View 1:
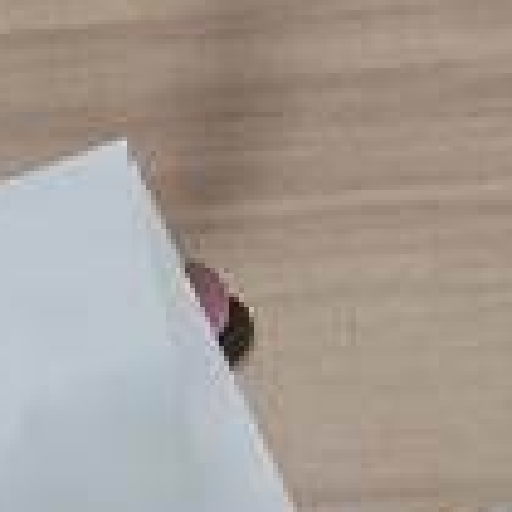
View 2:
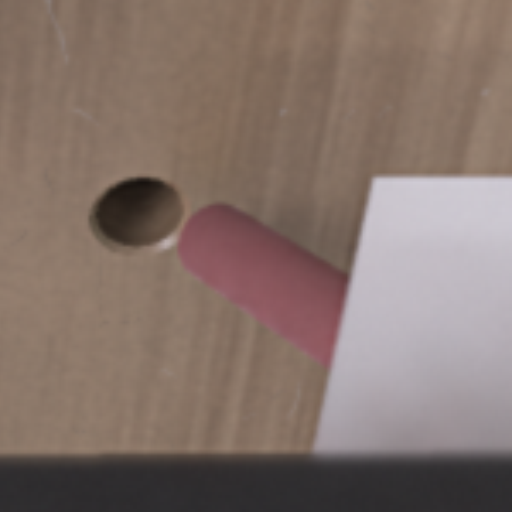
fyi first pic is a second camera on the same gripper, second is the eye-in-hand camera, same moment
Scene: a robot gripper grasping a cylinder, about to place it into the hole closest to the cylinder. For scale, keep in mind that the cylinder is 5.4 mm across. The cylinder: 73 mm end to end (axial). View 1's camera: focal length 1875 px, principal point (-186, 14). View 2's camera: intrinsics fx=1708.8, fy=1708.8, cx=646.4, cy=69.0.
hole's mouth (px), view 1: (209, 333)
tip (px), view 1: (189, 302)
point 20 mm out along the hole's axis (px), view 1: (233, 486)
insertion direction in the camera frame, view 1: [0.13, -0.28, 0.95]
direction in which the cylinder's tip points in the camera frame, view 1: [0.48, -0.01, 0.88]
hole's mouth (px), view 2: (140, 216)
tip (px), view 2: (215, 241)
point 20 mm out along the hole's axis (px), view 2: (165, 409)
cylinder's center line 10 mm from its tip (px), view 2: (282, 285)
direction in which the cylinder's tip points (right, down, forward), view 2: [-0.63, -0.21, 0.75]
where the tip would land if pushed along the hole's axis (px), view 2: (208, 203)
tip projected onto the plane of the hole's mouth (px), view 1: (185, 274)

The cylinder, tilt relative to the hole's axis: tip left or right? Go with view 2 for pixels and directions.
left

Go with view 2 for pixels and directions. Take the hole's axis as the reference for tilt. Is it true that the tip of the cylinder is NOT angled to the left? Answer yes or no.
no

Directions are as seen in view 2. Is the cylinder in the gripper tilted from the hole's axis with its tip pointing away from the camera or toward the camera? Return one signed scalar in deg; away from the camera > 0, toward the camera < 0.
15.3

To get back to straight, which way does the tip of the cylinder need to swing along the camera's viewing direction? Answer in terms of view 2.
Toward the camera

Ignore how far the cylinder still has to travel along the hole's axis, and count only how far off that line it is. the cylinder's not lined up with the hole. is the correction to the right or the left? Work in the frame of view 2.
to the left

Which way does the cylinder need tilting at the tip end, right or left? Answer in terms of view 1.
Left

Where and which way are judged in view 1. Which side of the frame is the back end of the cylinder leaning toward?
Left

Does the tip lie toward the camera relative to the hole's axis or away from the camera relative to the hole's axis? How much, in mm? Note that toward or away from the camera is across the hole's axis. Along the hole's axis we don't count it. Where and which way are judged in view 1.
5 mm toward
